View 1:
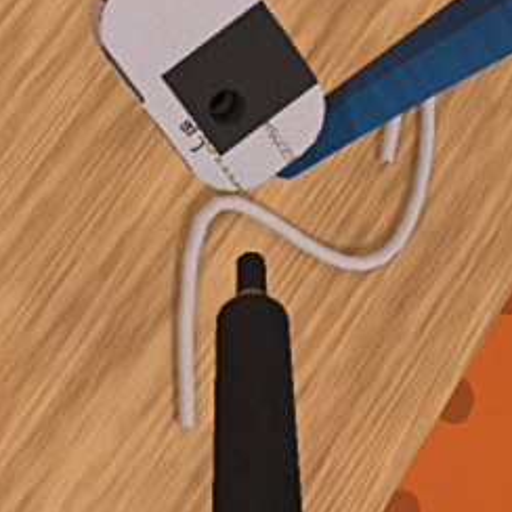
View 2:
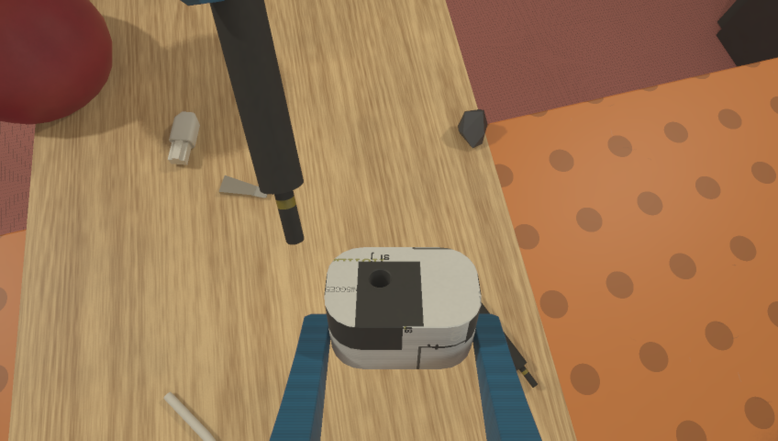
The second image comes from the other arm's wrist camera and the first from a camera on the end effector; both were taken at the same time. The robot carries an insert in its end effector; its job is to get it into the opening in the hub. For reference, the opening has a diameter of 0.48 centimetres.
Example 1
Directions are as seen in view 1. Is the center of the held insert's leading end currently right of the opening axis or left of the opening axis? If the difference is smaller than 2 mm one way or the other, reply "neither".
right

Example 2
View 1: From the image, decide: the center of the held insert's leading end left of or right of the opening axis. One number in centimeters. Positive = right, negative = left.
0.30

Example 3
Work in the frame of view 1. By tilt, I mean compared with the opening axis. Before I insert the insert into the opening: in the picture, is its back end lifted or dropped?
Dropped

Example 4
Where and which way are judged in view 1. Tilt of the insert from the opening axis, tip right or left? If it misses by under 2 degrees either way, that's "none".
right

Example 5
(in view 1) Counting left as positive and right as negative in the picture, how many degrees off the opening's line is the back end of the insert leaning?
11°

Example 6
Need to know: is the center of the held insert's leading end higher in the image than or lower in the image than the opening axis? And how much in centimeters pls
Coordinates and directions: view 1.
2.17 cm lower

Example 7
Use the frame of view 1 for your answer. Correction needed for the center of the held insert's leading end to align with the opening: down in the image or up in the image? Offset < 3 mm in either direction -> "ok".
up
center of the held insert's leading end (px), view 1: [250, 263]
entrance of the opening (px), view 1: [227, 108]
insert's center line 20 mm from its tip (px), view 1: [253, 352]
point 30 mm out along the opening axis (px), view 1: [279, 154]
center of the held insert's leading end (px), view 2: [295, 240]
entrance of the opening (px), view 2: [380, 278]
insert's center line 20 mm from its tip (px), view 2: [275, 158]
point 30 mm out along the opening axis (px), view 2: [377, 170]
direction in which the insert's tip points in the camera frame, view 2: [0.12, 0.88, 0.45]
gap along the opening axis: 0.08 cm
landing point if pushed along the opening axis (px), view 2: [295, 242]
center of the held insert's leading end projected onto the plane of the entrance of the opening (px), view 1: [249, 261]

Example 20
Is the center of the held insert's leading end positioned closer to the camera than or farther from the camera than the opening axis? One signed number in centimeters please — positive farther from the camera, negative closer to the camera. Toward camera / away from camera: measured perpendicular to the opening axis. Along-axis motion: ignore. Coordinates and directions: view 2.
1.32

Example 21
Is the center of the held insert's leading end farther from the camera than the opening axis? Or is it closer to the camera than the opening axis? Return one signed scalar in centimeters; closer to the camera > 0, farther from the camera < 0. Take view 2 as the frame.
-1.32
